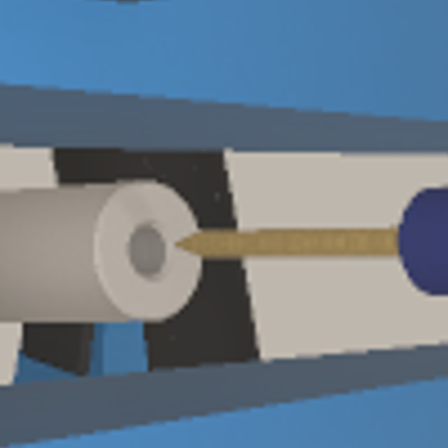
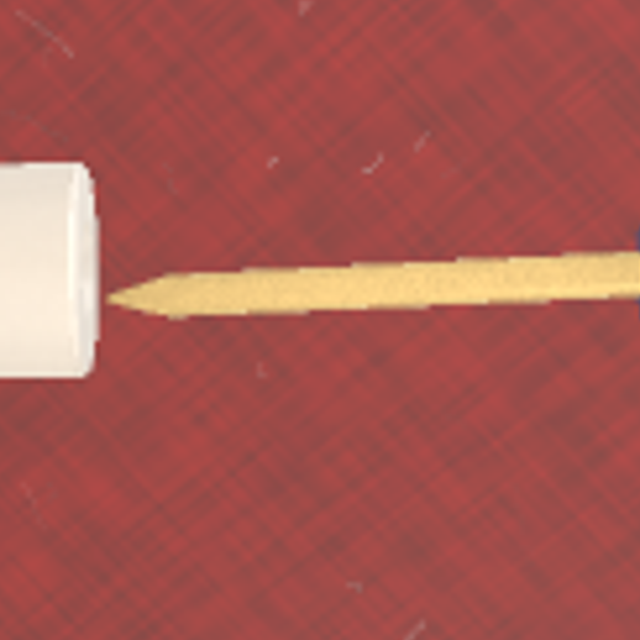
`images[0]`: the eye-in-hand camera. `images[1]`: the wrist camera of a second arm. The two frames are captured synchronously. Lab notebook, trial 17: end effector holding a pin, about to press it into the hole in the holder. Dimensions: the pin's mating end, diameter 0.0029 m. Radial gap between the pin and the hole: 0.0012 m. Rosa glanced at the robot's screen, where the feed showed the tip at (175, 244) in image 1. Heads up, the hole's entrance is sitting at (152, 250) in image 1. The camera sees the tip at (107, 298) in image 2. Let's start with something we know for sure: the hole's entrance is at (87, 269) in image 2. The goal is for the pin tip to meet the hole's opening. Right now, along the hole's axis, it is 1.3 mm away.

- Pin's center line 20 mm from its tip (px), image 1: (311, 242)
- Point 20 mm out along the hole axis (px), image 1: (291, 245)
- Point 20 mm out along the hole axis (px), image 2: (389, 260)
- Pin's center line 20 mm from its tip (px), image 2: (410, 284)
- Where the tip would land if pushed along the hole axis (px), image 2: (88, 299)
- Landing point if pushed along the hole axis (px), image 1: (166, 244)

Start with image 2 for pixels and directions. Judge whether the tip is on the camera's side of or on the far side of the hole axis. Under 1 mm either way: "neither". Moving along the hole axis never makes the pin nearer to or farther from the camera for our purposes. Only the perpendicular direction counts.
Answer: neither

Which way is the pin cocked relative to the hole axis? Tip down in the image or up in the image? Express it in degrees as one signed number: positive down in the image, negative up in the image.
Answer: 1

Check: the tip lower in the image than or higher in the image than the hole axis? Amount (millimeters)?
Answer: 2.1 mm lower

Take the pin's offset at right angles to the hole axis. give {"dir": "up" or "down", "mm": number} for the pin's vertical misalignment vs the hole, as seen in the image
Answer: {"dir": "down", "mm": 2.1}
